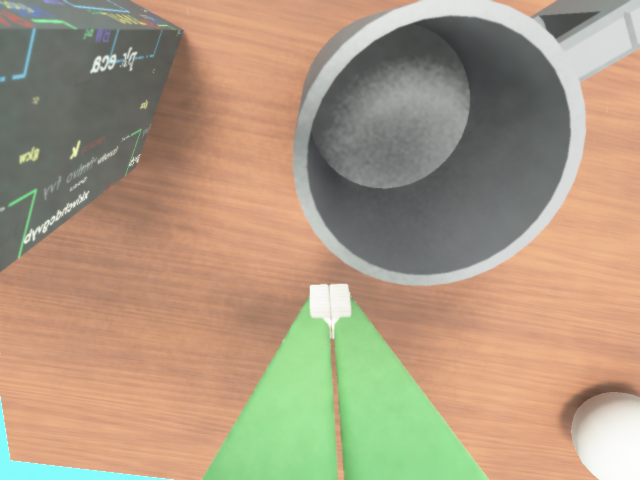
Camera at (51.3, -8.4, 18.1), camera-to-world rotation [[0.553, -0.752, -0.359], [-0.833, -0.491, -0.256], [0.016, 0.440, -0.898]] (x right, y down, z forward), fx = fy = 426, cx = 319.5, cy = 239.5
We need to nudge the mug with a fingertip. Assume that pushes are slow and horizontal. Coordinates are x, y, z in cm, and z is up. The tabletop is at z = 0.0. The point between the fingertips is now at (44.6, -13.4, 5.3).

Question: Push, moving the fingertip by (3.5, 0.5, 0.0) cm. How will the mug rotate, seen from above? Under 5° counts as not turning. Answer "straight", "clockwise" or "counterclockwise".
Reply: straight

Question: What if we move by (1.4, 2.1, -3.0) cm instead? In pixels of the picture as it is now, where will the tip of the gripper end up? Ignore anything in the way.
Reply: (301, 201)

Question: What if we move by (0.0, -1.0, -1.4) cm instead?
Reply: (348, 284)

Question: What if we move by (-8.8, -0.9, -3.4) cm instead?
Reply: (243, 387)
